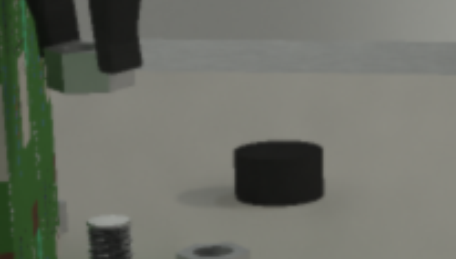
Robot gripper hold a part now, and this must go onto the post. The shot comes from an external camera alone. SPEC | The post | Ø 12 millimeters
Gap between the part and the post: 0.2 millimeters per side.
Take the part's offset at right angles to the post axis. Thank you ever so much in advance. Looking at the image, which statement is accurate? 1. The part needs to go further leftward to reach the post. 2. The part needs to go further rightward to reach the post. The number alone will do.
2
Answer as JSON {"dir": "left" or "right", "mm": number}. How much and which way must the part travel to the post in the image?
{"dir": "right", "mm": 2.3}
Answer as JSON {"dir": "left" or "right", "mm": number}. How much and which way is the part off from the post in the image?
{"dir": "left", "mm": 2.3}
